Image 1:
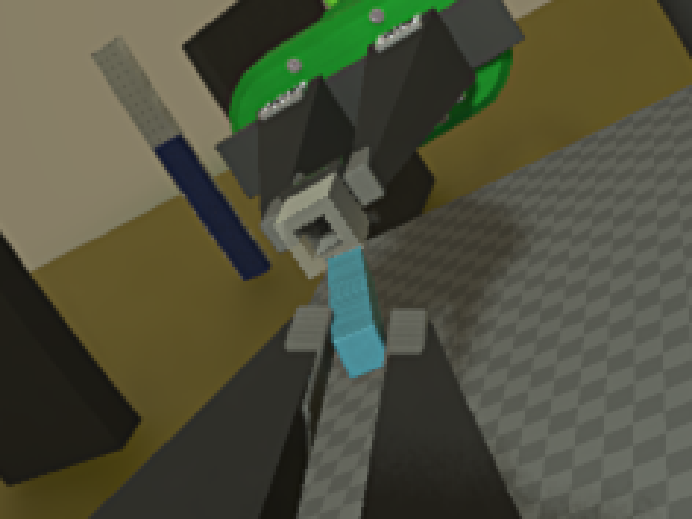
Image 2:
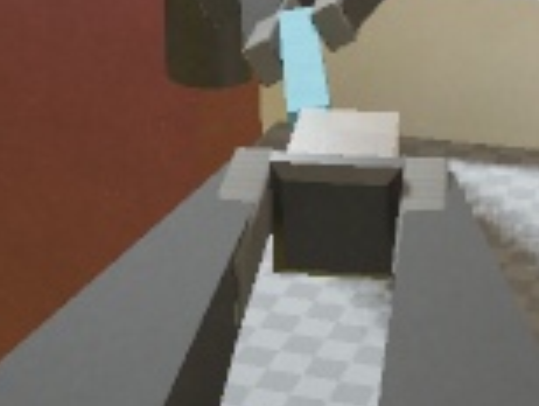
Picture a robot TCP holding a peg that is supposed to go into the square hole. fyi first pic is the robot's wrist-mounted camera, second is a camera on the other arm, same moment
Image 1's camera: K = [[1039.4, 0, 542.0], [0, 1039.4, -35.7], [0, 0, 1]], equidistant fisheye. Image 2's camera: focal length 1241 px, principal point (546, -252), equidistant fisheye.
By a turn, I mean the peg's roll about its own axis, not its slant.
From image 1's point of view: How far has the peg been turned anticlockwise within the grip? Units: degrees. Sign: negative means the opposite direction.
22

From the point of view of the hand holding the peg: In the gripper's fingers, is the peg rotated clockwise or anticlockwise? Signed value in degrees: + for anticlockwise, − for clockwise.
22

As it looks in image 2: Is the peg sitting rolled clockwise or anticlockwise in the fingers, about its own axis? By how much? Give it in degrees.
22 degrees clockwise
